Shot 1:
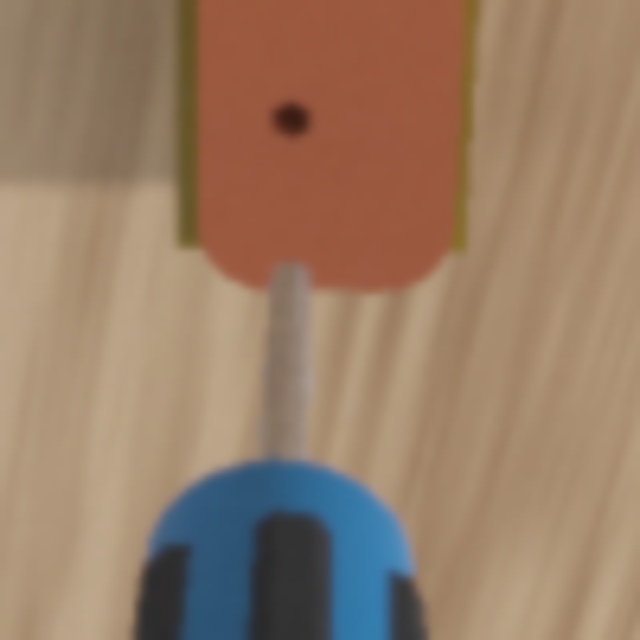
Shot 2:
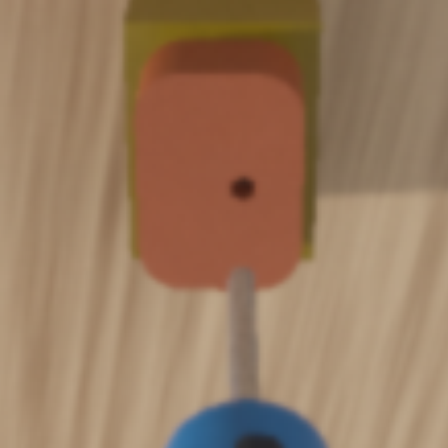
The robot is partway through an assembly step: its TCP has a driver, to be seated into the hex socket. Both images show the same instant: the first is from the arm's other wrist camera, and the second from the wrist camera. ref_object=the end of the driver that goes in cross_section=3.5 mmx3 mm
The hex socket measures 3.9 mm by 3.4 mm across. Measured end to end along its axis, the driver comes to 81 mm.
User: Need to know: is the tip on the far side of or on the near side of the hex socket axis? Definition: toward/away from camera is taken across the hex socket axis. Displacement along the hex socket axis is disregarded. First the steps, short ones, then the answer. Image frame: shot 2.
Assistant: Shot 2: tip at [241, 276], hex socket at [243, 189]
Shot 1: tip at [290, 277], hex socket at [290, 120]
Let g be the gap along the axis, d the offset away from shot 2's camera, and s the offset to the right in shot 2
s ≈ 0.0 mm
In shot 2 it looks 11.1 mm out along the axis: 0.45 g + 0.89 d = 11.1
In shot 1 it looks 12.6 mm out along the axis: 0.41 g - 0.91 d - 0.04 s = 12.6
Solving: g = 27.5 mm, d = -1.4 mm
Answer: near side
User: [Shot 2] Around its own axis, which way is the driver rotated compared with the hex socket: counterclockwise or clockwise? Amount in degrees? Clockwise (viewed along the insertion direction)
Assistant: Unclear from this view: probably between 42 deg clockwise and 2 deg counterclockwise. A closer look or another angle would help.
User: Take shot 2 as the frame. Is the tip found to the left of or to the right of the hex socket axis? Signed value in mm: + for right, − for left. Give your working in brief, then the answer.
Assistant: Tip at [241, 276], hex socket at [243, 189]
Gap along the axis ≈ 27.4 mm
Pushed straight in, it lands at [244, 179]
Its miss has a component of 0.3 px right
Scale that way ≈ 6.96 px/mm
Offset = 0.3 / 6.96 = 0.0 mm
Answer: 0.0
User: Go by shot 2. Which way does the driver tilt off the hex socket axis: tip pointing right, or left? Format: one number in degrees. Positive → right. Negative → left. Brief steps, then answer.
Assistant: Tip at [241, 276]
30 mm back along its center line: [245, 414]
If it were straight, that would be at [238, 416]
The difference has a component of 6.7 px right
At about 9.2 px/mm, that's 6.7 / 9.2 = 0.7 mm
Its tail end leans asin(0.7 / 30) = 1° that way, so its tip points left
Answer: -1
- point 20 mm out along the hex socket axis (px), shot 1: [291, 219]
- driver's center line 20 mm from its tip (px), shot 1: [284, 409]
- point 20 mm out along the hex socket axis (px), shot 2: [242, 258]
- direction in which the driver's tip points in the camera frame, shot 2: [-0.04, -0.51, 0.86]
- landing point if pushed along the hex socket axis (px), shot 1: [289, 135]
